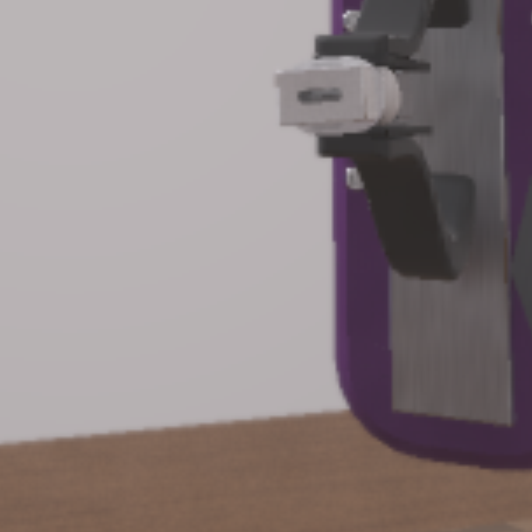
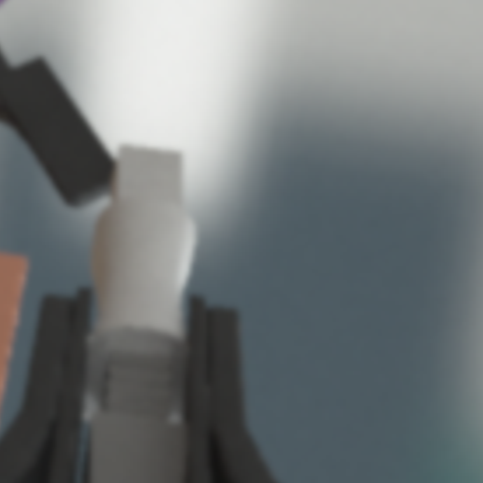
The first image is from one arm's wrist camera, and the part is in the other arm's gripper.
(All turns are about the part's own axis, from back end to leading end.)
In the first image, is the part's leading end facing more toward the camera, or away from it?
toward

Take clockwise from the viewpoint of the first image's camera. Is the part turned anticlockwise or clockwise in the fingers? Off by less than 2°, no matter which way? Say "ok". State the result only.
anticlockwise

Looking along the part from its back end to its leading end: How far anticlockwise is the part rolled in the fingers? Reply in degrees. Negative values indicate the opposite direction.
-5
